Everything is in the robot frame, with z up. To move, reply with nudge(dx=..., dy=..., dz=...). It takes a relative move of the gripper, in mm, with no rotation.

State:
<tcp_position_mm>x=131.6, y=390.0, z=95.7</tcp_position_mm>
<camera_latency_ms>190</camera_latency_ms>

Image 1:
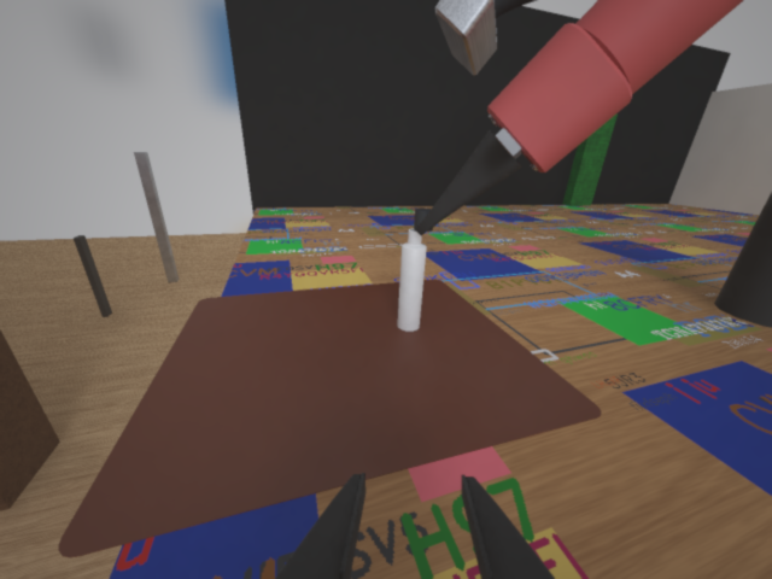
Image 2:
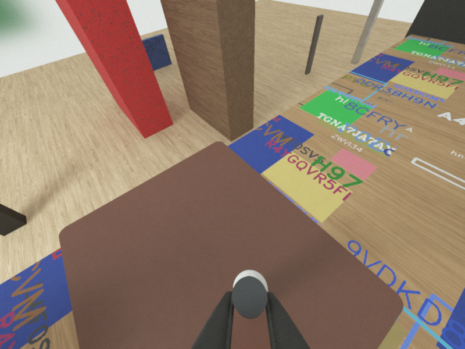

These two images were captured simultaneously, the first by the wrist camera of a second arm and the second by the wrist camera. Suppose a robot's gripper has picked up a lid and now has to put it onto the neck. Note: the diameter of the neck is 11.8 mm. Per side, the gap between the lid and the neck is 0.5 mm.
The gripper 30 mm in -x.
nudge(dx=-30.0, dy=0.0, dz=0.0)
